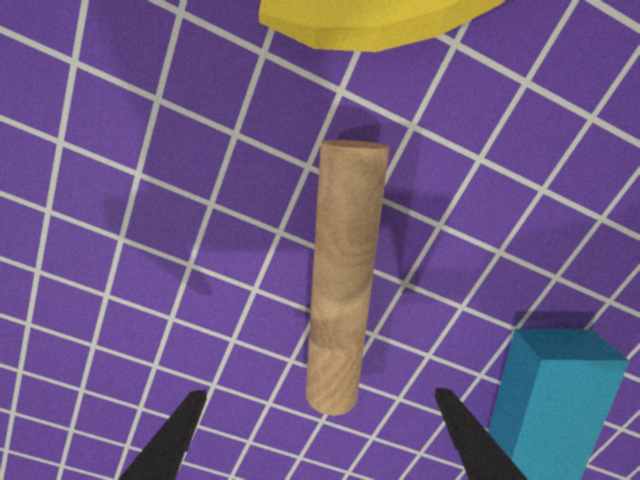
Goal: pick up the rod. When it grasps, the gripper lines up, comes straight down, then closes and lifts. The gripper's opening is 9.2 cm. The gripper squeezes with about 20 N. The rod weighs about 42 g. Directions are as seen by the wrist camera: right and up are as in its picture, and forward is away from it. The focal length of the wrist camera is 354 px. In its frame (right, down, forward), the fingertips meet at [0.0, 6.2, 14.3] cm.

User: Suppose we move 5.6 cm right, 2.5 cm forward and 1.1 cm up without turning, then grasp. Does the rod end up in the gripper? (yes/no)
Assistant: no
